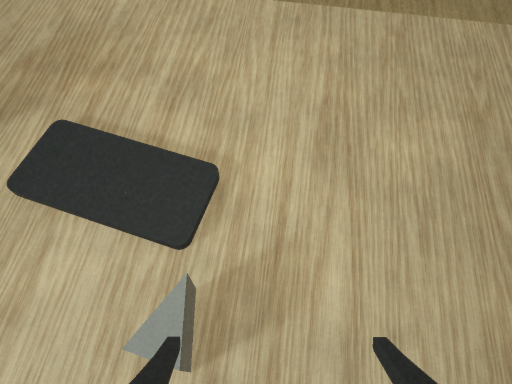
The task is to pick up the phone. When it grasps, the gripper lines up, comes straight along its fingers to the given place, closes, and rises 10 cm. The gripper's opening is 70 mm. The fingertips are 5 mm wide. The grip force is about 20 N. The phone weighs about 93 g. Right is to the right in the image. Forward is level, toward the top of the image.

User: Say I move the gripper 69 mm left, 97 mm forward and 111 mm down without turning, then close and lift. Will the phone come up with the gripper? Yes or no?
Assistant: No

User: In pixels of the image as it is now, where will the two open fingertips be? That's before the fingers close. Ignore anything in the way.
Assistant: [128, 219] and [219, 220]

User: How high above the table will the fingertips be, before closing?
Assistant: 9 mm

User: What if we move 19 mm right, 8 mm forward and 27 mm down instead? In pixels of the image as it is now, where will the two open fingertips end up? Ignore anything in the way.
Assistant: [237, 328] and [394, 328]

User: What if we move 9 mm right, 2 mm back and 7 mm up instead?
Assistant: [203, 346] and [407, 346]
